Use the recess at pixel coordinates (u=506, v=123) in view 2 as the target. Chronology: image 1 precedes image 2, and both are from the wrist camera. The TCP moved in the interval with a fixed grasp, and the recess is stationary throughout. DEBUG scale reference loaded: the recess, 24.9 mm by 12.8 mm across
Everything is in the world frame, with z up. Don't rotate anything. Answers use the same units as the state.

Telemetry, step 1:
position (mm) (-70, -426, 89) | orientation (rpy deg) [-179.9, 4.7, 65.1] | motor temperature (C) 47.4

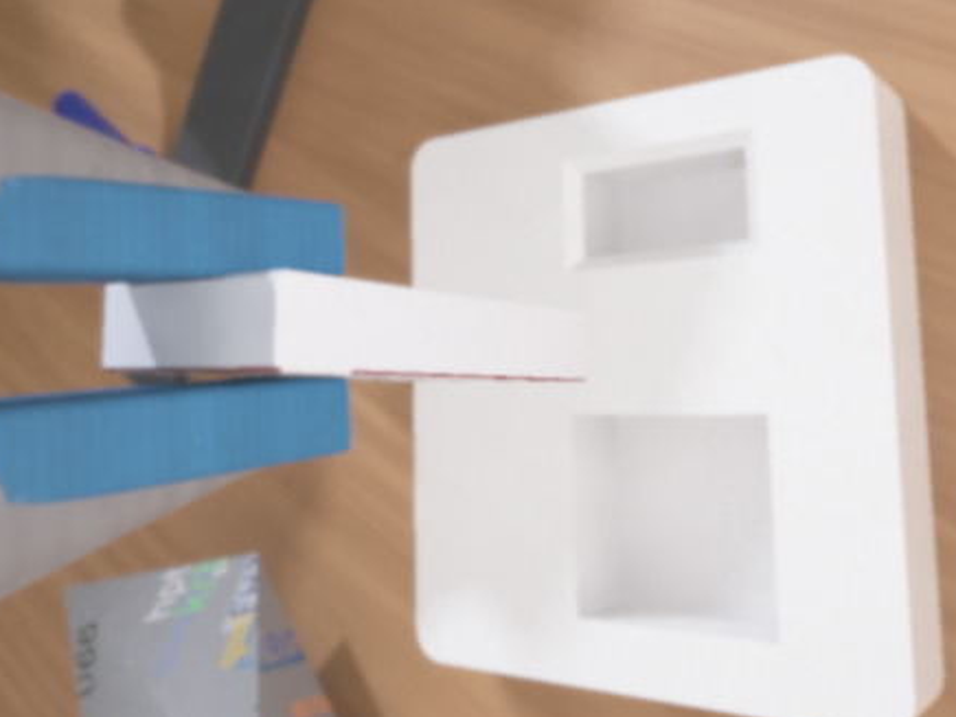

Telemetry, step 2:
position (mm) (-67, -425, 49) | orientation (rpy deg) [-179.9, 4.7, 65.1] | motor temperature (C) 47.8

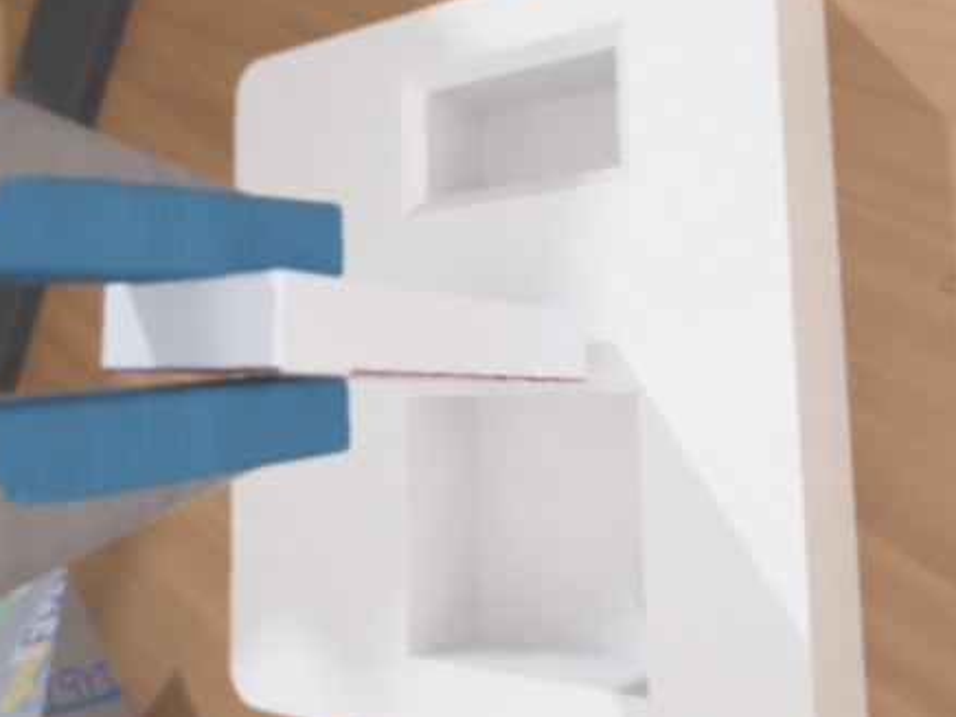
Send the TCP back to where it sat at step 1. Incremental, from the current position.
(-3, -1, 40)
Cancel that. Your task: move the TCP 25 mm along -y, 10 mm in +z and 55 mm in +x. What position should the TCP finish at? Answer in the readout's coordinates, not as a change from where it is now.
(-12, -450, 59)
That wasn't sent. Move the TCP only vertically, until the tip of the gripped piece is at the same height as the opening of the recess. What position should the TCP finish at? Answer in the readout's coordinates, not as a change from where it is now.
(-67, -425, 47)
